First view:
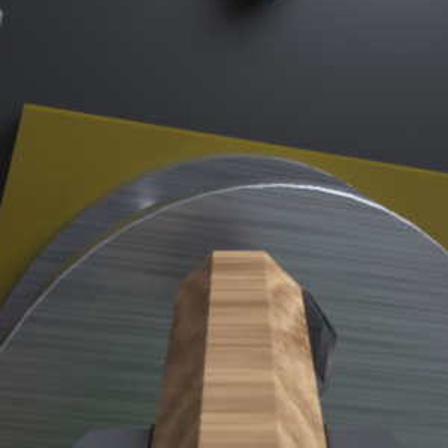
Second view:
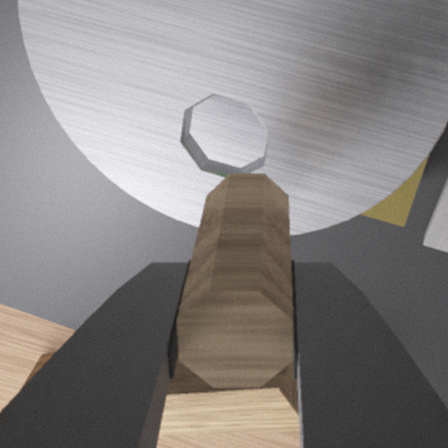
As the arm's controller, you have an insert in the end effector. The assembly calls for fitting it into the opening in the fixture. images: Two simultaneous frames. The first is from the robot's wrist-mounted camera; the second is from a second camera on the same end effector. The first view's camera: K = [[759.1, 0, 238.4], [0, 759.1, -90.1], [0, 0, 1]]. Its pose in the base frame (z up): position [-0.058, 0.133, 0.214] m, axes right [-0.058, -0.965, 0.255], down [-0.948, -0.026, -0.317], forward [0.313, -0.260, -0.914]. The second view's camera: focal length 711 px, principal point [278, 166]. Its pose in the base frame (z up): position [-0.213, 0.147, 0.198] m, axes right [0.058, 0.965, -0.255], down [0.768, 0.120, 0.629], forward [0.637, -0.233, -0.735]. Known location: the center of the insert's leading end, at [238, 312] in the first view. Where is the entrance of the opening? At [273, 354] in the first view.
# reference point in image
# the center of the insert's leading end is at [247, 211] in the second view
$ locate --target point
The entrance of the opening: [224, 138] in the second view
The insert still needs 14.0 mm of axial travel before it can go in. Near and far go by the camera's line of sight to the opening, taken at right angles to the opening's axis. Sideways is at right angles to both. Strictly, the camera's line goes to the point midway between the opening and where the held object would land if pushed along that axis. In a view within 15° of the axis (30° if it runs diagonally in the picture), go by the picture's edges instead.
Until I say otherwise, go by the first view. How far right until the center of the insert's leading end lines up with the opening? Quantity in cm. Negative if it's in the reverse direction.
0.2
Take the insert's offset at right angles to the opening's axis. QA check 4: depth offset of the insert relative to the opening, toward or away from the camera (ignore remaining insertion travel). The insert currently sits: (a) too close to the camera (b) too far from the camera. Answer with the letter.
a
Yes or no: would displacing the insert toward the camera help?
No
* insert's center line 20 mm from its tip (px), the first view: [238, 382]
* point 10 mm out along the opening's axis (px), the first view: [288, 378]
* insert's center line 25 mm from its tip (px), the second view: [243, 256]
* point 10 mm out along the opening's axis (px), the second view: [213, 154]
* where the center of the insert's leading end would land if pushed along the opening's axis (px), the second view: [260, 185]
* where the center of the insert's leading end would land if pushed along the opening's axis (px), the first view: [222, 285]
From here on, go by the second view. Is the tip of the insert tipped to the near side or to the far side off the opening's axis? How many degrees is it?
13 deg to the far side
